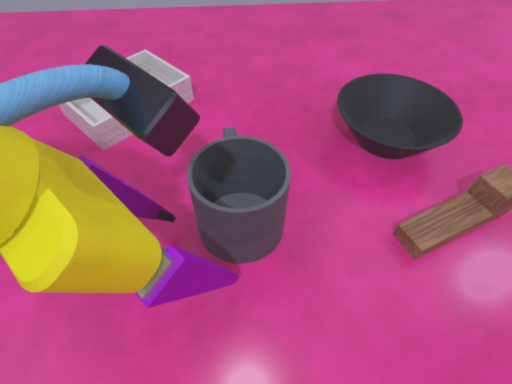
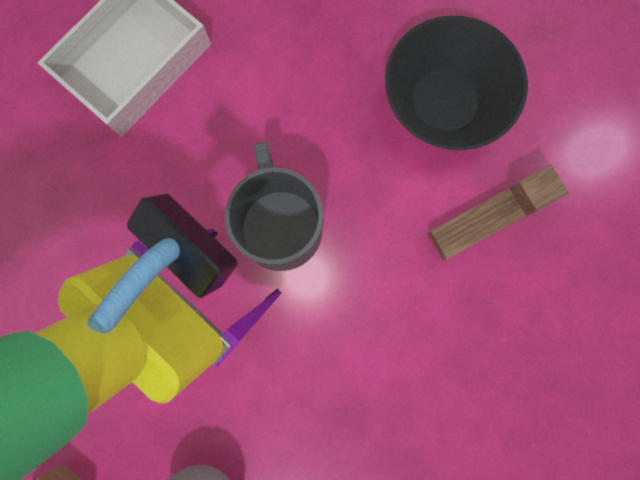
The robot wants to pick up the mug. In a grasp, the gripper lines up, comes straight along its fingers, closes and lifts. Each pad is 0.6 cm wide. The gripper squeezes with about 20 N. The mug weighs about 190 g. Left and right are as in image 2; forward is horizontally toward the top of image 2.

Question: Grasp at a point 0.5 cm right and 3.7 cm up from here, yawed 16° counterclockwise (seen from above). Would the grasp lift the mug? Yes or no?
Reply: No
